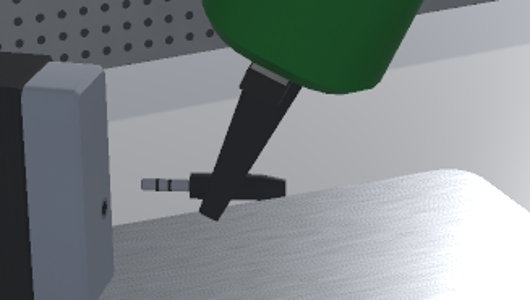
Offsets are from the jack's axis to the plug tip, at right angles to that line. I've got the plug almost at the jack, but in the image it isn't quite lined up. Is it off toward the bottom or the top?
top
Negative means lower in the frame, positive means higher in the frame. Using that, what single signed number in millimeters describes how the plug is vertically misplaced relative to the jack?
+8 mm
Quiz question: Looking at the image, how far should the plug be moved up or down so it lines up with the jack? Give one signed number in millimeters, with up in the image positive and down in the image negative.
-8 mm
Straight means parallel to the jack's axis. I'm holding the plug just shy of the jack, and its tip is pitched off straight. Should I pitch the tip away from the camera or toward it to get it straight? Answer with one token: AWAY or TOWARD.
AWAY
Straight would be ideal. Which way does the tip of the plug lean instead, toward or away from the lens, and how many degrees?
Toward the lens, 9°
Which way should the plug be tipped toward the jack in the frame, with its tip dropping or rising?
rising
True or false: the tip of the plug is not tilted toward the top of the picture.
True
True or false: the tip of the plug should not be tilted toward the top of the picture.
False
